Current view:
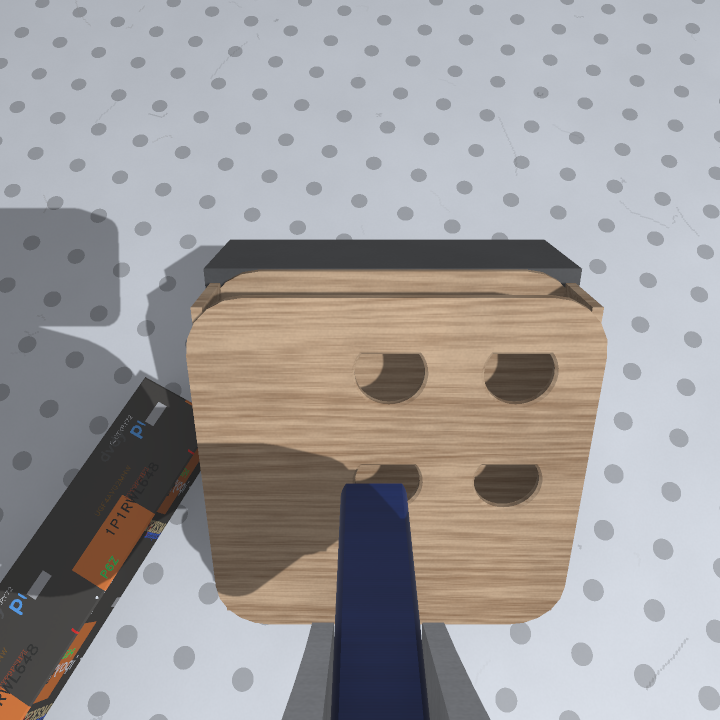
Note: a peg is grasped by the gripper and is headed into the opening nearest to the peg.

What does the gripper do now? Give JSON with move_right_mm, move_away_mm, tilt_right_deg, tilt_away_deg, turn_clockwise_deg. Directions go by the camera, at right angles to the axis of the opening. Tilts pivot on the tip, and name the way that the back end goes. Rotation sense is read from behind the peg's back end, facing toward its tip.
{"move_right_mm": 4.1, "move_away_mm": 3.7, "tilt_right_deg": 0, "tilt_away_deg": -4, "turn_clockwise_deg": 0}
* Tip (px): (373, 498)
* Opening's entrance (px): (387, 482)
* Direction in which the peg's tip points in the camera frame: [0.00, -0.47, 0.88]
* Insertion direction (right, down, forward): [0.00, -0.40, 0.91]
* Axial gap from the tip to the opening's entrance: 12.1 mm
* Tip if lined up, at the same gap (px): (389, 508)
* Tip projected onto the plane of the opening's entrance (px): (372, 472)
